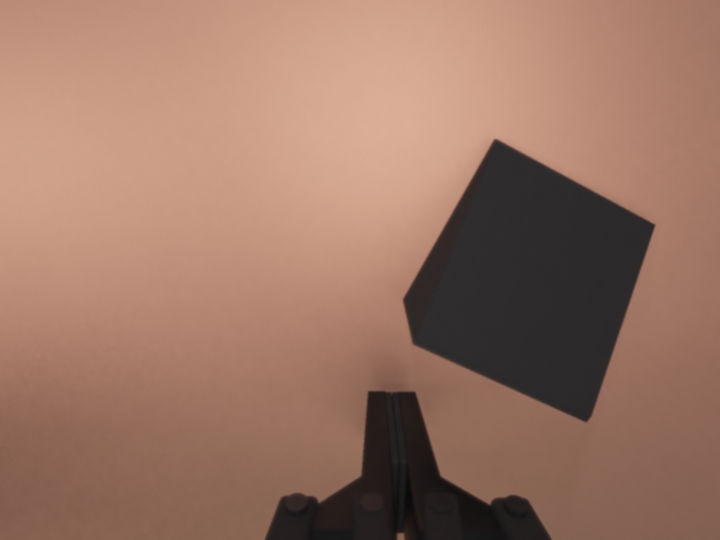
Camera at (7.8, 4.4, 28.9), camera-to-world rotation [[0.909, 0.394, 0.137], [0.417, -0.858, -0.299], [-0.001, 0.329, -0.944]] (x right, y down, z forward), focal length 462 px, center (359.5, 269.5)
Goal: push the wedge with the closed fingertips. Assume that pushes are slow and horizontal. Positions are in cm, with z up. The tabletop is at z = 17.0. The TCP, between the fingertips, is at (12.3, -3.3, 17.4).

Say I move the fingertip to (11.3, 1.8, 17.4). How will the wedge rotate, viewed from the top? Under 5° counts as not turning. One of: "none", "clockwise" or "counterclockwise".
clockwise
